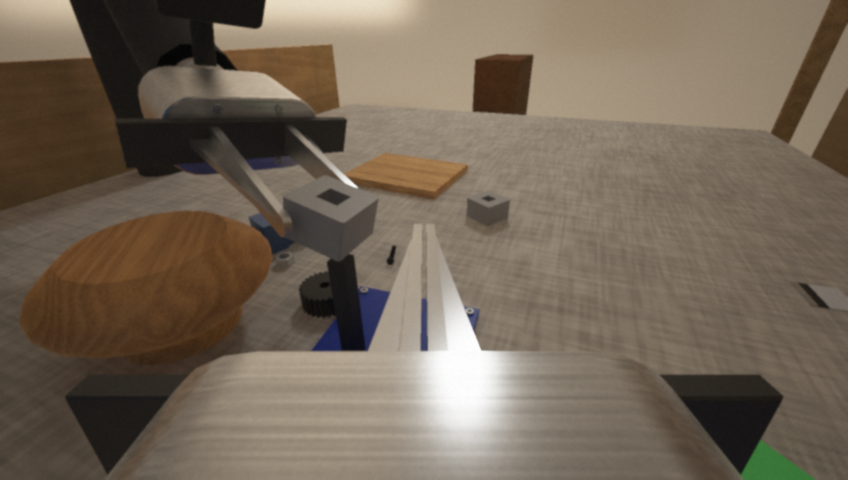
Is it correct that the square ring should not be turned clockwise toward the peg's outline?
Yes

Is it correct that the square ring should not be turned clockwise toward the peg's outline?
Yes

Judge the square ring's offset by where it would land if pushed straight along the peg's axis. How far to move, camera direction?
2.3 mm toward the camera.

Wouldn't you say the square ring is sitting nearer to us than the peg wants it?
No

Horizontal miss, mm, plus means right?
-3.2 mm

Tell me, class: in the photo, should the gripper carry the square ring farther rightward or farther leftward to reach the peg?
It should carry it farther rightward.

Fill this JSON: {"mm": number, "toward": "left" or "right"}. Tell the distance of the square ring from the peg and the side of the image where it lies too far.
{"mm": 3.2, "toward": "left"}

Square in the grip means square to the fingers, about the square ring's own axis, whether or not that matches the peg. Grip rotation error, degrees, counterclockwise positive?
+26°

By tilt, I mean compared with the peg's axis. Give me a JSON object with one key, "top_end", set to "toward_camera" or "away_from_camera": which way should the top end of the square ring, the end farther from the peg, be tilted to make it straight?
{"top_end": "away_from_camera"}

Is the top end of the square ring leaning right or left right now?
Right

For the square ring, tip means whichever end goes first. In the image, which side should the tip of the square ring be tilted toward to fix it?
Right

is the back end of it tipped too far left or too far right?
right
